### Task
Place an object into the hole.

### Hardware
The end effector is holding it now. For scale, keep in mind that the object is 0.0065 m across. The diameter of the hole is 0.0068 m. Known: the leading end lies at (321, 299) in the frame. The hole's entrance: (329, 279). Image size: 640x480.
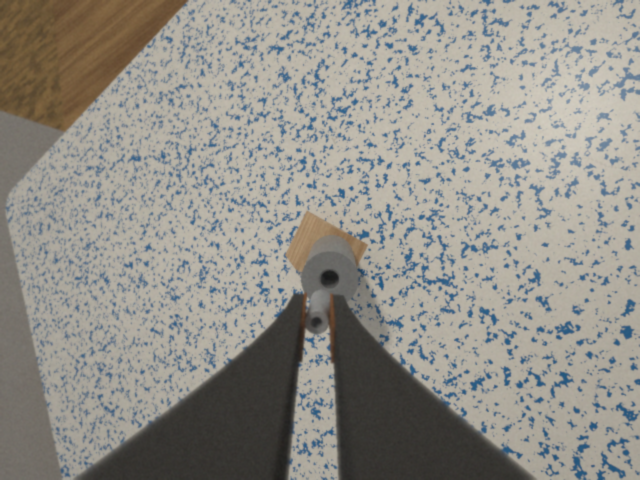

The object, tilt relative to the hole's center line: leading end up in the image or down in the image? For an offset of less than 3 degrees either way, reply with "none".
none

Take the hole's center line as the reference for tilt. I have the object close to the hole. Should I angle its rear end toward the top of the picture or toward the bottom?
Bottom

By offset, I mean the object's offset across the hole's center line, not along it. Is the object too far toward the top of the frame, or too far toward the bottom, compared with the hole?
Too far toward the bottom

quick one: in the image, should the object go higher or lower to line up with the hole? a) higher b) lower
a

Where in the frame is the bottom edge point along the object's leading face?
(321, 309)

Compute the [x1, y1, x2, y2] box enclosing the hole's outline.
[320, 270, 339, 289]

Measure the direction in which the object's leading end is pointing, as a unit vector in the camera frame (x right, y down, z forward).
[0.04, -0.08, 1.00]

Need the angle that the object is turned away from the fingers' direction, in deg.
6 degrees

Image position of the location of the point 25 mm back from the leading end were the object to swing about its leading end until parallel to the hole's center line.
(317, 322)

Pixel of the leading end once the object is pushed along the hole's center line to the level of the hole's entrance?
(322, 288)

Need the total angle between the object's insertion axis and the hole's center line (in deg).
2 degrees
